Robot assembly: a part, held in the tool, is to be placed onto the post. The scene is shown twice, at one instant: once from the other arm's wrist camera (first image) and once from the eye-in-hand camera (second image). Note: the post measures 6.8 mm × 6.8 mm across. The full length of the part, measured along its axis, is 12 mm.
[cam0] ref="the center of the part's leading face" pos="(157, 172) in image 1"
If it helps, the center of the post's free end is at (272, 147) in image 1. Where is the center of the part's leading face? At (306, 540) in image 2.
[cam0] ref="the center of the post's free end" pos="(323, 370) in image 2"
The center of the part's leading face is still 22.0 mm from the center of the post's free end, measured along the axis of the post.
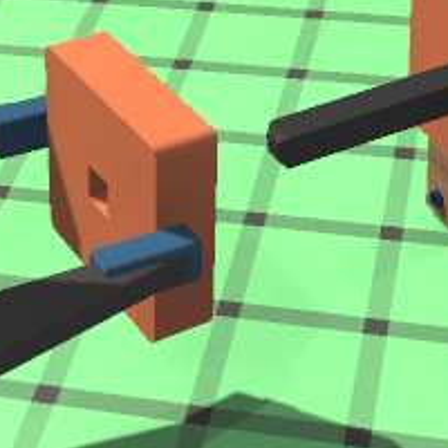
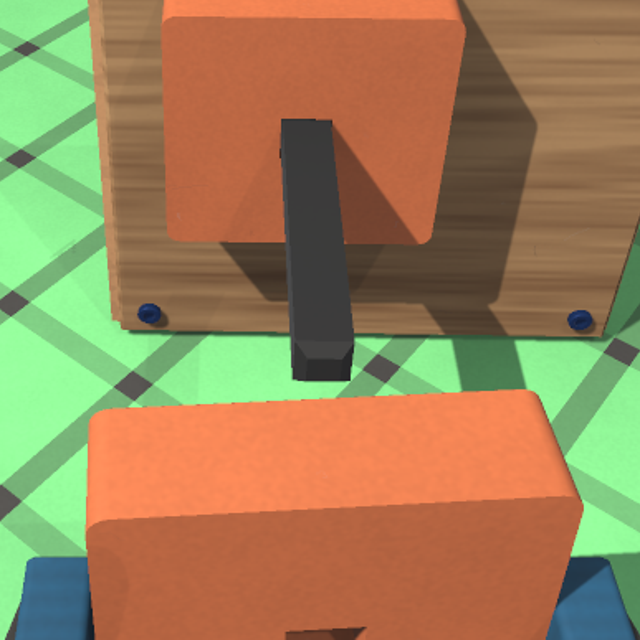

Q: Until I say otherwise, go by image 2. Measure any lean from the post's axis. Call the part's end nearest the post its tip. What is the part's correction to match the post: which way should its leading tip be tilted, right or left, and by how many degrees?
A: Right, 5 degrees
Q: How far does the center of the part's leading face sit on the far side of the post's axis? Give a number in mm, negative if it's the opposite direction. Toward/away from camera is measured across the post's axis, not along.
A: -0.5
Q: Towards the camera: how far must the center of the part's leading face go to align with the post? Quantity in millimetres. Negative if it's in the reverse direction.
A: -0.5
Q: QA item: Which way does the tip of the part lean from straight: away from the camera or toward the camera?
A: The tip leans 3° away from the camera.
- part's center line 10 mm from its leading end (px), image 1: (108, 188)
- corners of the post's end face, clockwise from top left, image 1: (266, 132), (277, 143), (277, 161), (267, 150)
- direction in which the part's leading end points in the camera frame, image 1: [0.87, -0.22, 0.44]
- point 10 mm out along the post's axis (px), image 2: (329, 442)
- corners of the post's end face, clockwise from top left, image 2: (307, 358), (342, 359), (339, 382), (305, 381)
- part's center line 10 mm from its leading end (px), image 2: (320, 632)
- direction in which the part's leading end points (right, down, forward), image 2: [-0.06, -0.57, 0.82]
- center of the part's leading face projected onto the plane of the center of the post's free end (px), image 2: (296, 369)
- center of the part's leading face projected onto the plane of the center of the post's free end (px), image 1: (264, 137)
